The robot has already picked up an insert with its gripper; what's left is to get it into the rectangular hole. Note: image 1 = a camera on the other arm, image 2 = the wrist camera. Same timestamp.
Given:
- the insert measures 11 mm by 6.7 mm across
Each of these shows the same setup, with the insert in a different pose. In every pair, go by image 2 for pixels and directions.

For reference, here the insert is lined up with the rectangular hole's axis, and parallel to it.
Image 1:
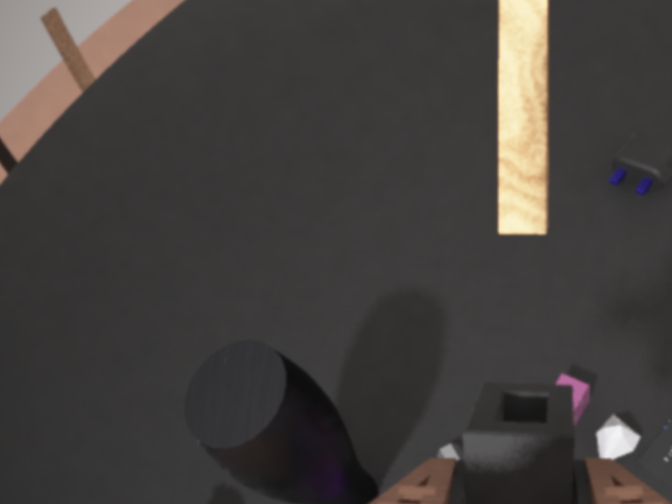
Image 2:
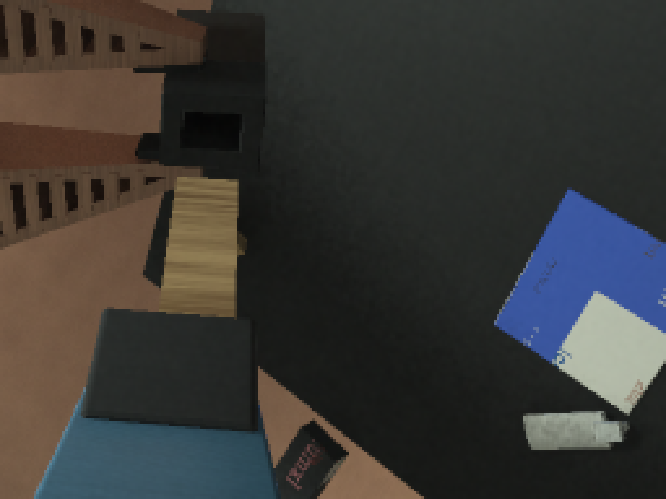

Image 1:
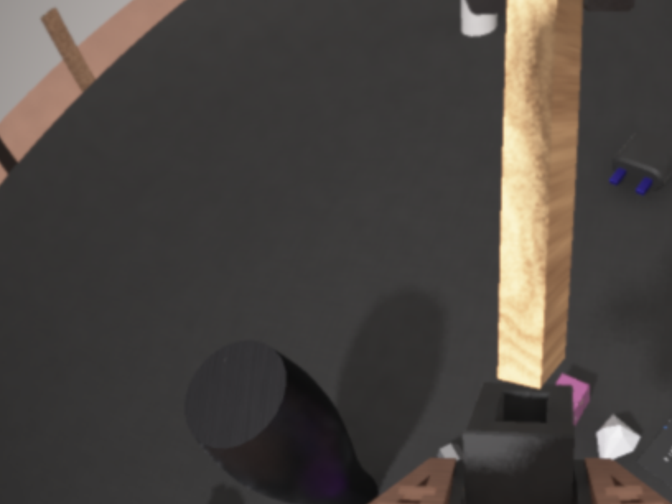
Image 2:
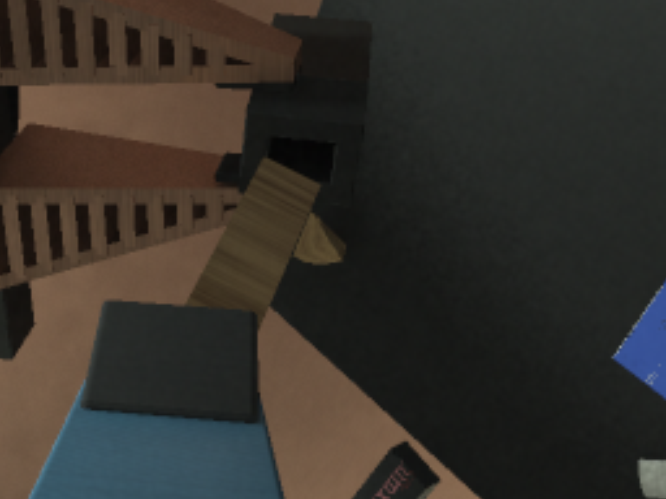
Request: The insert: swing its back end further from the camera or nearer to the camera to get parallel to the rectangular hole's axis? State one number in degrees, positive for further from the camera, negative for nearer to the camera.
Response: -2

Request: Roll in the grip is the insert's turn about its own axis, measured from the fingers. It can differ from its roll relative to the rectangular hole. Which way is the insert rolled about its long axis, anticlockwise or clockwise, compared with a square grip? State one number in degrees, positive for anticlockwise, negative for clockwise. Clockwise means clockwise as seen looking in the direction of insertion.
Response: -19

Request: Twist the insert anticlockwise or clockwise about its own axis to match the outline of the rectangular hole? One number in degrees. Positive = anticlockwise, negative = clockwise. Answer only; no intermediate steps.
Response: 19

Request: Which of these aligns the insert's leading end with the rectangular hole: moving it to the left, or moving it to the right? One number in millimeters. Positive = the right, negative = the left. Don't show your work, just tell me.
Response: 1.7
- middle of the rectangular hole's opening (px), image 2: (299,160)
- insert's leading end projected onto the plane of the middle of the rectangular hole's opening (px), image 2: (288,167)

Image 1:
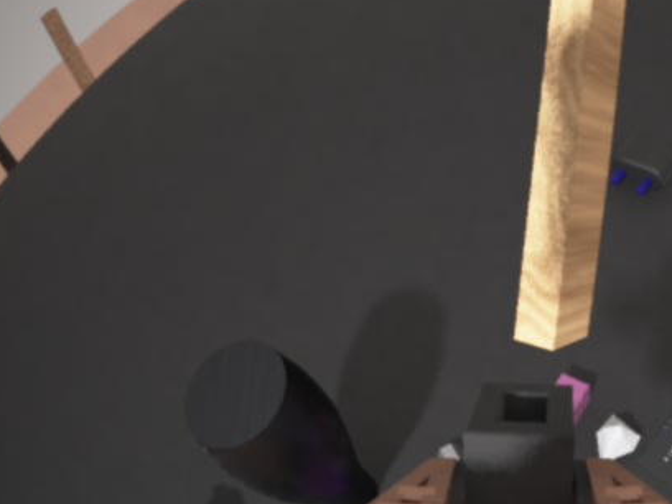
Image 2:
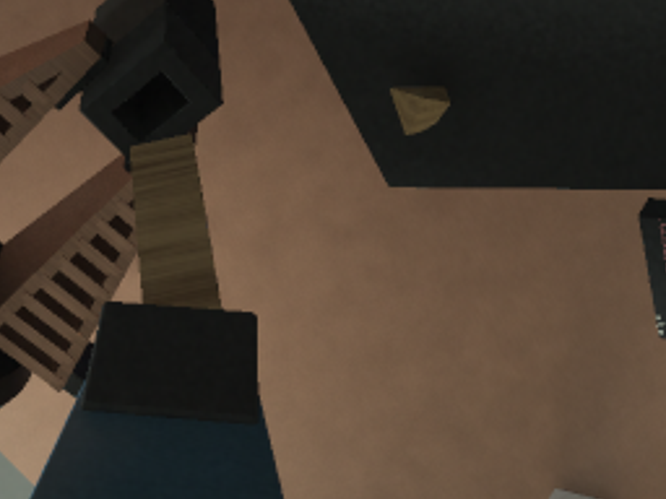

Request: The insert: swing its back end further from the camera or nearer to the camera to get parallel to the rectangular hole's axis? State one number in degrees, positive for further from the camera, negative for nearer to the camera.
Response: -4

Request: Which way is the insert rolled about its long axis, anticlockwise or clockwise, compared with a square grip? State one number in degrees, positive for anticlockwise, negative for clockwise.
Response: 14

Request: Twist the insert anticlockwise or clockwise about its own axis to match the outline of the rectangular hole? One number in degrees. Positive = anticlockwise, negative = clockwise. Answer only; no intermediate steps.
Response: 29

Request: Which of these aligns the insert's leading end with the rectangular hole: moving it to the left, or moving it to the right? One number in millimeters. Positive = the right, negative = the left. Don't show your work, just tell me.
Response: -2.7
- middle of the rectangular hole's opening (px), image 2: (150,107)
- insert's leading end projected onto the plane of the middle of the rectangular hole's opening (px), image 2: (164,126)

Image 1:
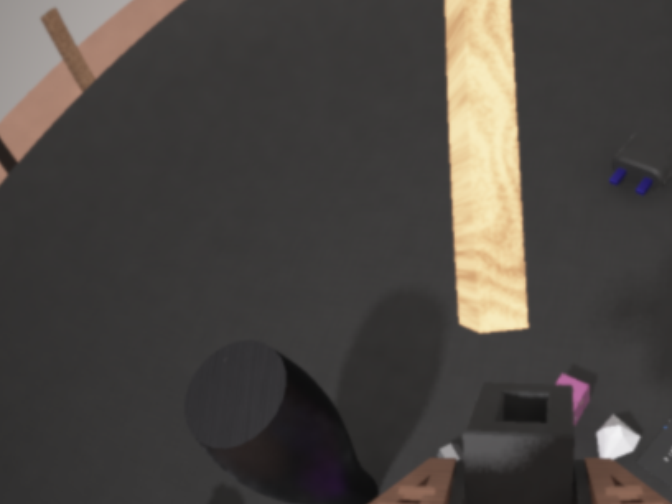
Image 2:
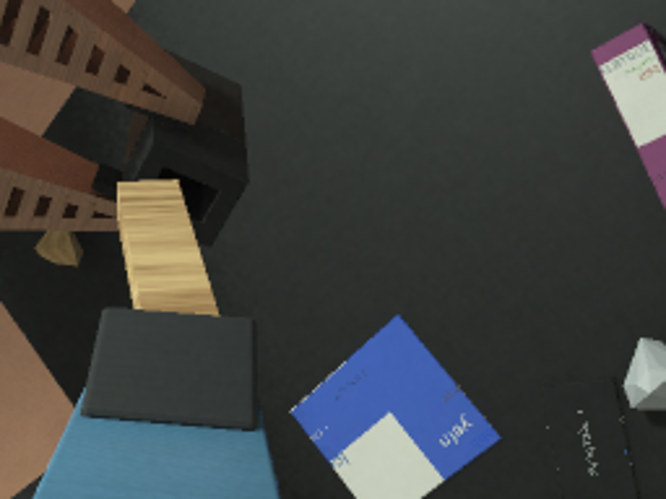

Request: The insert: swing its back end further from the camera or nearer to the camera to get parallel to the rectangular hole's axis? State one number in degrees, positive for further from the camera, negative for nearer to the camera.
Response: 1

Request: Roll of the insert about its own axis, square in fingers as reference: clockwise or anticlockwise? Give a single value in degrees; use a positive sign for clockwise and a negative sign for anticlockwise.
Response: -1

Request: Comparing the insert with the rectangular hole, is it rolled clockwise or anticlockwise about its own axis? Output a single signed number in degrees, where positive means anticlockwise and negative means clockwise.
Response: 24

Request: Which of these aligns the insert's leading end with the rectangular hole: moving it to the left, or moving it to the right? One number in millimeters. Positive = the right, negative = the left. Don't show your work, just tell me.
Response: 6.7
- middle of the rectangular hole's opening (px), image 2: (182,195)
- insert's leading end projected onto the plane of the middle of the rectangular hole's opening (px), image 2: (150,160)
